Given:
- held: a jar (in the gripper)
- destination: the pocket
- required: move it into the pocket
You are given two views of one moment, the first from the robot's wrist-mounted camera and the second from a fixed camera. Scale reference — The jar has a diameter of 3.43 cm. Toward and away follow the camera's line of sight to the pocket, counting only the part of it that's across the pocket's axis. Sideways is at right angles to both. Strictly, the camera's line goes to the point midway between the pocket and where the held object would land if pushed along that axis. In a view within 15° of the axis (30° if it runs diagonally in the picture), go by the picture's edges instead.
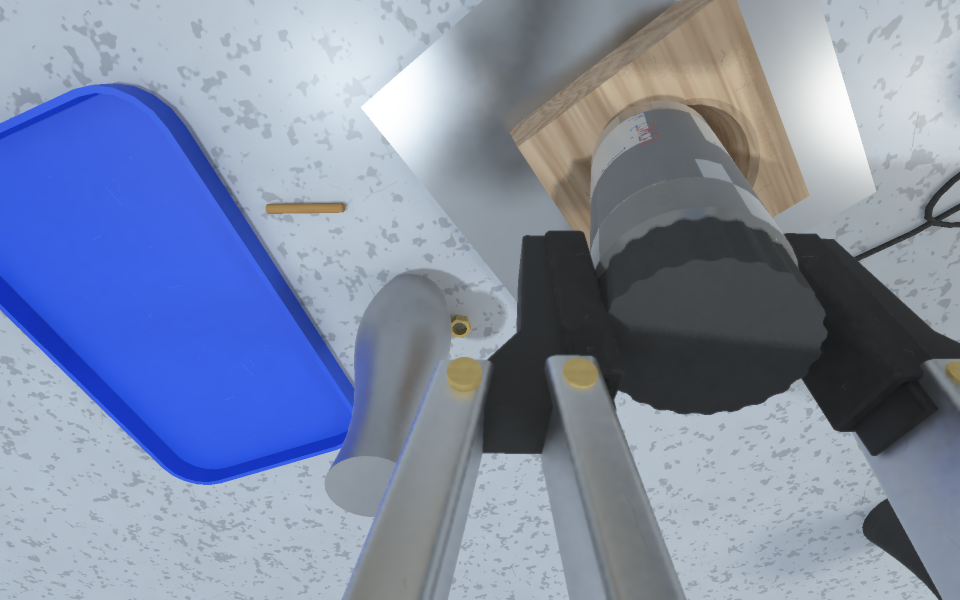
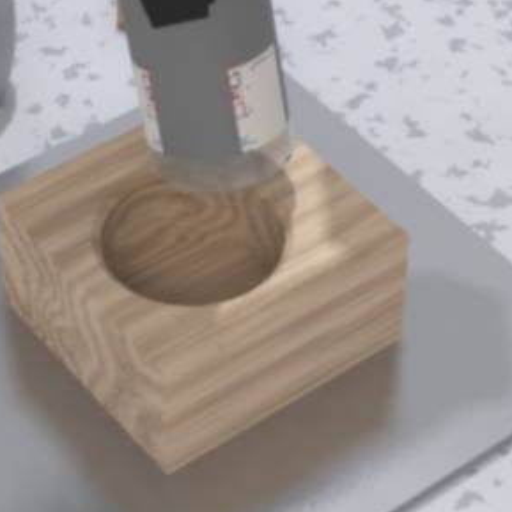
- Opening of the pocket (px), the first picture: (684, 178)
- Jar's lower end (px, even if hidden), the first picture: (649, 159)
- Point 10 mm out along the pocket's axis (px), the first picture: (697, 186)
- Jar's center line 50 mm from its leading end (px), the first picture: (673, 242)
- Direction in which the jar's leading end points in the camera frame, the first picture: [0.20, -0.60, 0.78]
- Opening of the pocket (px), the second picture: (192, 232)
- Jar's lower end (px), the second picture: (224, 161)
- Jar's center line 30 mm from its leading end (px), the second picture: (204, 50)
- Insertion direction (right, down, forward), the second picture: [-0.03, 0.75, 0.66]
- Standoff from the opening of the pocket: 8 mm
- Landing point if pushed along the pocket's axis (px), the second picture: (224, 186)
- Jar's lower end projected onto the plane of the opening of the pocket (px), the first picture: (640, 154)

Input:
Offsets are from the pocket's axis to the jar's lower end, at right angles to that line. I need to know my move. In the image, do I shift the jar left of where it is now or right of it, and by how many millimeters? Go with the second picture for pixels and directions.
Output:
Left of it, 8 mm

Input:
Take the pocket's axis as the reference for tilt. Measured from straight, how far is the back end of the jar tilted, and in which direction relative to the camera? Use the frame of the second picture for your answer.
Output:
13°, away from the camera

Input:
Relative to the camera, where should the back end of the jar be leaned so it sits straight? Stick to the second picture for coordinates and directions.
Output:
Toward the camera

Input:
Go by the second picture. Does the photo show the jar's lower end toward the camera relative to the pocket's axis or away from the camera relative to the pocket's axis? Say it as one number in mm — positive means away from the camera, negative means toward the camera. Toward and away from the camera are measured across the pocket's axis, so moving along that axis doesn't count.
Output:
+16

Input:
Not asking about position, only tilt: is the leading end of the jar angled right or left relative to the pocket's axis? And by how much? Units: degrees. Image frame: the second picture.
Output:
Right, 9 degrees

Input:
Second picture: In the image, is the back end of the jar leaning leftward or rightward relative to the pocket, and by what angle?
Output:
Leftward, 9°
